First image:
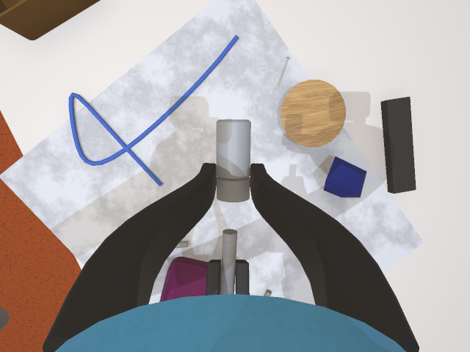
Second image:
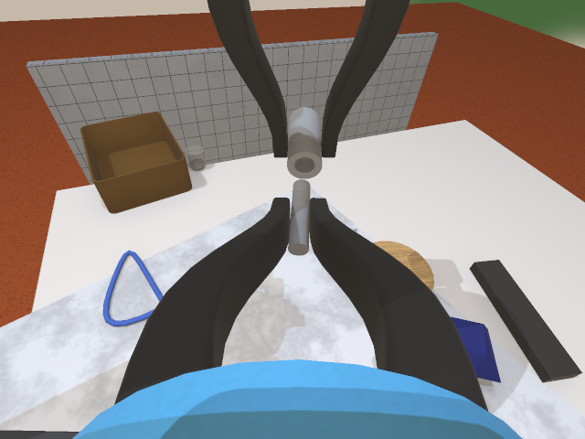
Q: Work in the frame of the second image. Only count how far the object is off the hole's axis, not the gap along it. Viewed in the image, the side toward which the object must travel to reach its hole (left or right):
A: Right

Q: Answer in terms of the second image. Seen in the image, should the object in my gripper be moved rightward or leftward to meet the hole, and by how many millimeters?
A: Rightward, 1.6 mm

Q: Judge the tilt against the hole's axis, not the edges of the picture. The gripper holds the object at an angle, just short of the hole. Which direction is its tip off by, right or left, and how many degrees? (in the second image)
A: Right, 2.1 degrees

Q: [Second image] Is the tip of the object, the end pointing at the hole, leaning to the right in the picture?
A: Yes

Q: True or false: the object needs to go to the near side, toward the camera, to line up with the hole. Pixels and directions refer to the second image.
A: False

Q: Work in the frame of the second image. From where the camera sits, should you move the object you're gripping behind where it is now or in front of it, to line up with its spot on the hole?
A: Behind

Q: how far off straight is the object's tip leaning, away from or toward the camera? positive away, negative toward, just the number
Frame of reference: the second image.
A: +1.7°
